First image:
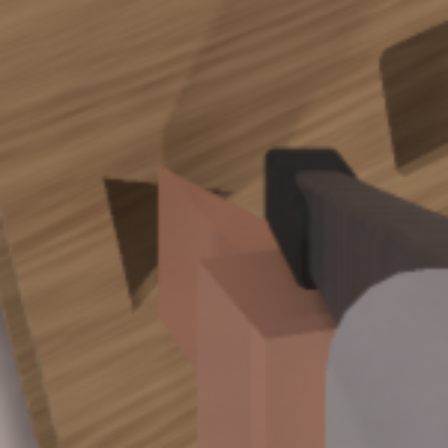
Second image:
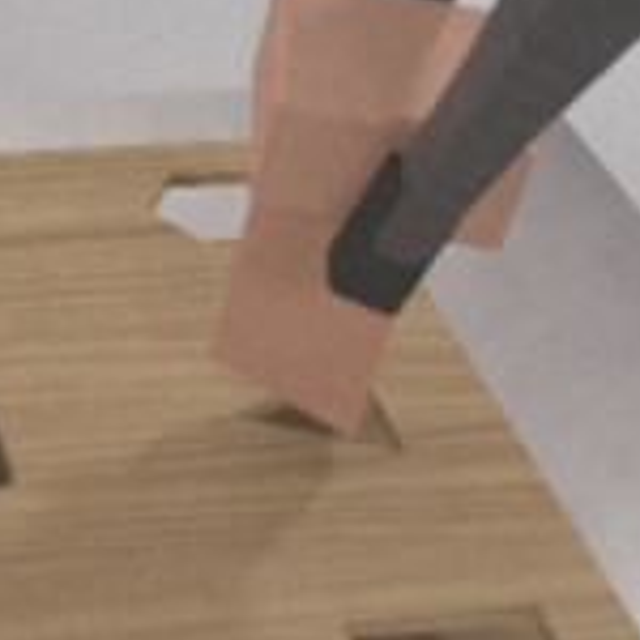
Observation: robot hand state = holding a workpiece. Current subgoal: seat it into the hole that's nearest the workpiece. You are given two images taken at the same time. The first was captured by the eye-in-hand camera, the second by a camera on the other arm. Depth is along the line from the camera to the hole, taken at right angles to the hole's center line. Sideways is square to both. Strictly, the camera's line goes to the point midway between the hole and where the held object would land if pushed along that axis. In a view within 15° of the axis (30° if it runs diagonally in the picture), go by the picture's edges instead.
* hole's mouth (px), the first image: (157,227)
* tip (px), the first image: (199,236)
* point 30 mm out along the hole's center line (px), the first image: (282,366)
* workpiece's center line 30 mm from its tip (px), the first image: (307,360)
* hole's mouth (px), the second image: (331,408)
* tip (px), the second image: (305,375)
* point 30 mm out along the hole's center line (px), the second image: (360,192)
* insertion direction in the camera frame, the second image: [-0.05, 0.82, 0.57]
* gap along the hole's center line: 5.0 mm
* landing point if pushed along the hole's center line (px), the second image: (300,410)
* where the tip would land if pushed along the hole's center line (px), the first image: (181,217)

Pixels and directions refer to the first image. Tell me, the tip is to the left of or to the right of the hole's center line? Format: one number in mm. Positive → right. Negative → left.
3.4

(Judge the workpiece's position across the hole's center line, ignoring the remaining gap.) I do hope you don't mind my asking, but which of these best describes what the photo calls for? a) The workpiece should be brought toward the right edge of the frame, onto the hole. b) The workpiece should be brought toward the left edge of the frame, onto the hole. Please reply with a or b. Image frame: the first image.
b

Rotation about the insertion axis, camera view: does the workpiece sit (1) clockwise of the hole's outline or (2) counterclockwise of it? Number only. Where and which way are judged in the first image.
1

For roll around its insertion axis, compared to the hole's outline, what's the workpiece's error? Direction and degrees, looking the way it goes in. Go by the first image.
Clockwise 15°

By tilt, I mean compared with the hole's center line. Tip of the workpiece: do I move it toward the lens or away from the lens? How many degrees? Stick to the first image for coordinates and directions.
Toward the lens, 10°

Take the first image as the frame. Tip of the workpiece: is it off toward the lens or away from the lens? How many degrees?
Away from the lens, 10°

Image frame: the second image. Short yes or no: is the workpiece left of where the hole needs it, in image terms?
Yes

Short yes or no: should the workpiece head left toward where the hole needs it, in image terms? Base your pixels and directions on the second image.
No

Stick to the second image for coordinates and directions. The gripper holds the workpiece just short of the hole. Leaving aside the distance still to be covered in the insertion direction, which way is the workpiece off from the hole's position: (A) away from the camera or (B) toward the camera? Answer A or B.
B
